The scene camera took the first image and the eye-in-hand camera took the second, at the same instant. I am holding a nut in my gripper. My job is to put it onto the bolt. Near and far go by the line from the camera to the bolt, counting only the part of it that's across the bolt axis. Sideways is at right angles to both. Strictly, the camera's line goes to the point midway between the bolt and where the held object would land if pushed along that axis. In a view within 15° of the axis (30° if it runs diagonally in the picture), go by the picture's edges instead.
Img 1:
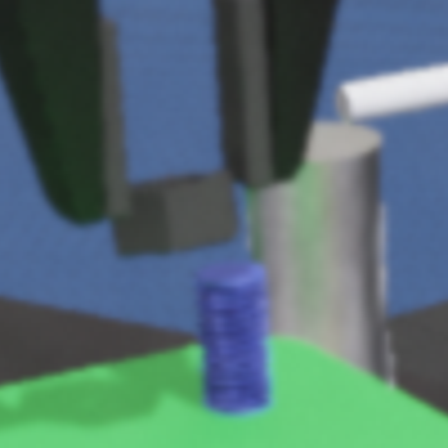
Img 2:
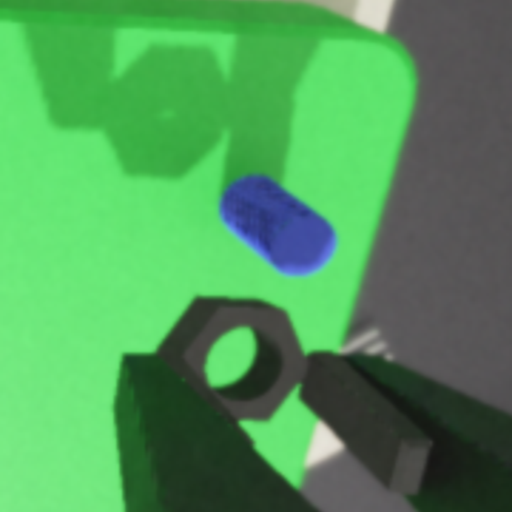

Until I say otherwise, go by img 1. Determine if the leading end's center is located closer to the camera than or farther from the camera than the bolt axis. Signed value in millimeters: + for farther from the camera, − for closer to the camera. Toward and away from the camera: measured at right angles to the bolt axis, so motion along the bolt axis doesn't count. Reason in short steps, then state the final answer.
Img 1: leading end at [179, 245], bolt at [229, 271]
Img 2: leading end at [218, 350], bolt at [304, 246]
Let g be the gap along the axis, d the offset away from img 1's camera, and s the offset to the right in img 1
s ≈ -3.9 mm
In img 1 it looks 2.3 mm out along the axis: 0.95 g + 0.3 d = 2.3
In img 2 it looks 10.9 mm across the axis (down is positive): -0.99 d - 0.12 s = 10.9
Solving: g = 5.7 mm, d = -10.5 mm
So: -10.5
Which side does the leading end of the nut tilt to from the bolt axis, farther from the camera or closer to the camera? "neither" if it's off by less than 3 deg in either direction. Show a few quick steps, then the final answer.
If it were straight, the nut would be seen about 73° from end-on
It's seen about 83° from end-on
Its rear end leans 83 - 73 = 10° farther from the camera, so its leading end points closer to the camera
So: Closer
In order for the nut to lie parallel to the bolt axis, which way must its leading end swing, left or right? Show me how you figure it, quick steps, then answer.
Leading end at [179, 245]
10 mm back along its center line: [159, 121]
If it were straight, that would be at [170, 124]
The difference has a component of 11.4 px left
At about 12.74 px/mm, that's 11.4 / 12.74 = 0.9 mm
Its rear end leans asin(0.9 / 10) = 5° that way, so its leading end points right
So: Left
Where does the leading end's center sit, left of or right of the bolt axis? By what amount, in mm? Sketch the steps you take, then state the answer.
Leading end at [179, 245], bolt at [229, 271]
Gap along the axis ≈ 5.8 mm
Pushed straight on, it lands at [183, 314]
Its miss has a component of 48.7 px left
Scale that way ≈ 12.4 px/mm
Offset = 48.7 / 12.4 = 3.9 mm
So: Left, 3.9 mm
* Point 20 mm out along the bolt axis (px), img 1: [214, 35]
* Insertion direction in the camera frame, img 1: [0.02, 0.93, 0.36]
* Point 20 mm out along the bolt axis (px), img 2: [425, 342]
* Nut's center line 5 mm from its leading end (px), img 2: [244, 364]
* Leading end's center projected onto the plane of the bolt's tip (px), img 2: [192, 323]
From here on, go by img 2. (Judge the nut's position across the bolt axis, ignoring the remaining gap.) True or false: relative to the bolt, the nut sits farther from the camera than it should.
False
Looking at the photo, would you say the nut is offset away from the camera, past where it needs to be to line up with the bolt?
No
